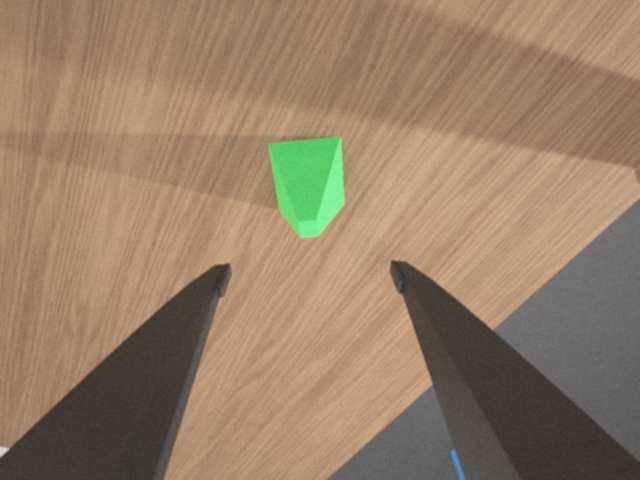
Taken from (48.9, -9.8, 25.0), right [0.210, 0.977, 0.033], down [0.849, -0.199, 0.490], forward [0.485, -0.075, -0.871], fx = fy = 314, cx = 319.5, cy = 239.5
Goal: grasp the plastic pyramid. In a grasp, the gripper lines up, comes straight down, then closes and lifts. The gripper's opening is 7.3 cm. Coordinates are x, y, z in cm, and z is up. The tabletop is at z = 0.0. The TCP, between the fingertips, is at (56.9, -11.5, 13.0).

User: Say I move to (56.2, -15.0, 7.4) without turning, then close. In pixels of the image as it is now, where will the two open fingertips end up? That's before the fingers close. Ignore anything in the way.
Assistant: (191, 218) and (311, 216)

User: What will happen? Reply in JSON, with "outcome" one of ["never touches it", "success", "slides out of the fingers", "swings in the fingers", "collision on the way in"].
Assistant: {"outcome": "collision on the way in"}
